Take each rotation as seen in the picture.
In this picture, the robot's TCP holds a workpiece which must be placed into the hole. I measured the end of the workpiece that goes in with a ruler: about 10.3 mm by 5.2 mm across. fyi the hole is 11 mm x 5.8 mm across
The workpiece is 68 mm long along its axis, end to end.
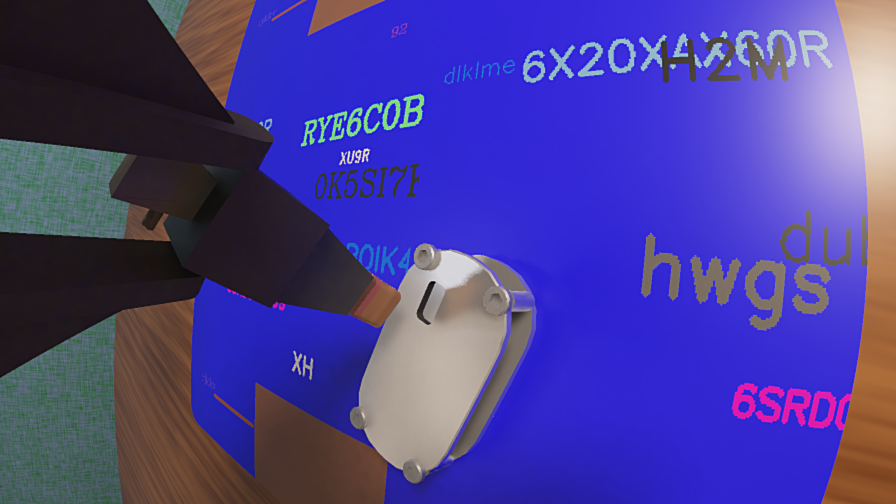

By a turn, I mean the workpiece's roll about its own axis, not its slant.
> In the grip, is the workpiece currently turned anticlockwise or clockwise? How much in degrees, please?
anticlockwise, 12 deg
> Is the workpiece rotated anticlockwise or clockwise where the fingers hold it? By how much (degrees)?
anticlockwise, 12 deg
